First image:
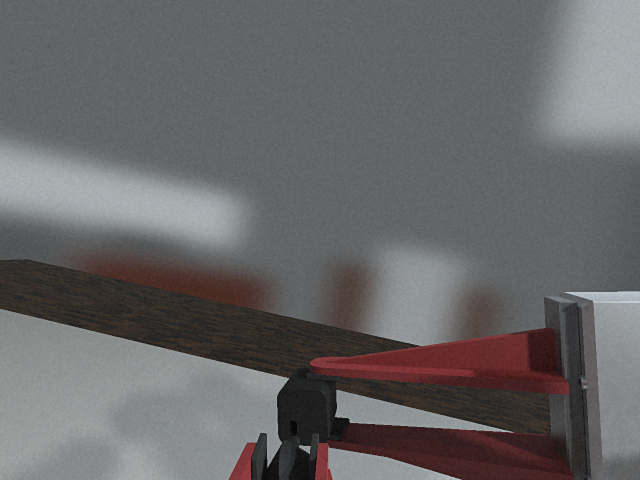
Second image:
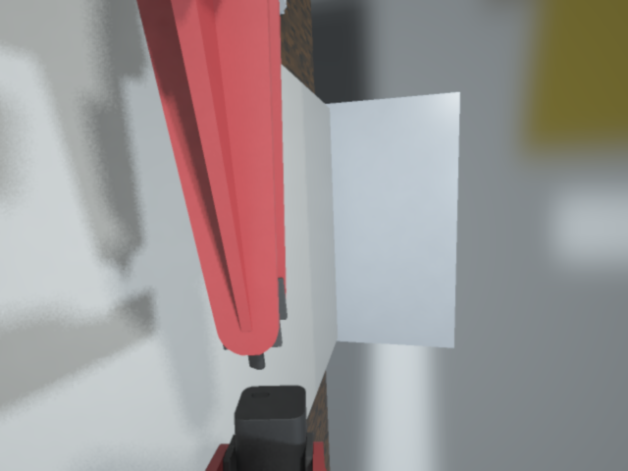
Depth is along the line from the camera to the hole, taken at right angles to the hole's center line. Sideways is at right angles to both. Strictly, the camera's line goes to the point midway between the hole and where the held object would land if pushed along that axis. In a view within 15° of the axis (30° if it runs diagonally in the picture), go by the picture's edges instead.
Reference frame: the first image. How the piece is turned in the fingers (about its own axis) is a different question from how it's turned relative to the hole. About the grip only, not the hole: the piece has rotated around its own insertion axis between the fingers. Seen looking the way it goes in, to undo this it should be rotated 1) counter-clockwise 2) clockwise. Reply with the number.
1
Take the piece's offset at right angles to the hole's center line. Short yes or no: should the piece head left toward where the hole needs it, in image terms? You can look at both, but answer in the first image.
Yes
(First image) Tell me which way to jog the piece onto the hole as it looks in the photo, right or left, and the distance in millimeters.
Left, 2.8 millimeters
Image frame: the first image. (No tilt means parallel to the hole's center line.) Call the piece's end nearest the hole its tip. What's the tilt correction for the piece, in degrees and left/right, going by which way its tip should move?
8.0° right
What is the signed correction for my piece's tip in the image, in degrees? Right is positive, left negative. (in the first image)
8.0°
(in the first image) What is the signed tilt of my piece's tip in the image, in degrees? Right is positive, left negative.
-8.0°
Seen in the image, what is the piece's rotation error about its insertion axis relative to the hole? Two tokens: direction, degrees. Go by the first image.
clockwise 32.3
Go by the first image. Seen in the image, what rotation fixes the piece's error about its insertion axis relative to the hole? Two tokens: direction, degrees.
anticlockwise 32.3
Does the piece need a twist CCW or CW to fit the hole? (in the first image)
It needs a 32.3° twist CCW.
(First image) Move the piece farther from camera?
Yes
